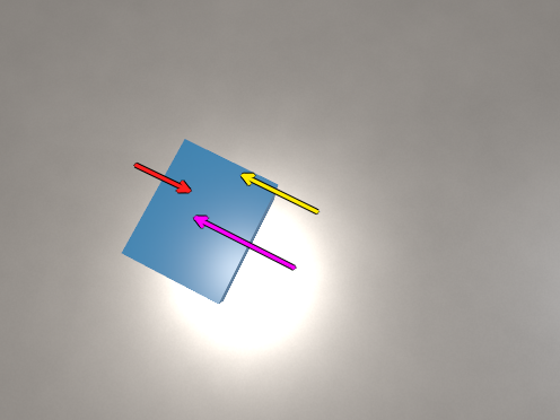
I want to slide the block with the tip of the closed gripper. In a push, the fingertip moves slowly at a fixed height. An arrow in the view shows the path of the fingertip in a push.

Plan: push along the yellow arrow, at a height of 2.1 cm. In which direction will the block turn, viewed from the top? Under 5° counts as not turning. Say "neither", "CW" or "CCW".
CCW

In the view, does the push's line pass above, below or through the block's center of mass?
Above it

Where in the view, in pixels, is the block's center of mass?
(205, 223)

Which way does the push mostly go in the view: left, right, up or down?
left

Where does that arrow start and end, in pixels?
From (316, 211) to (243, 175)
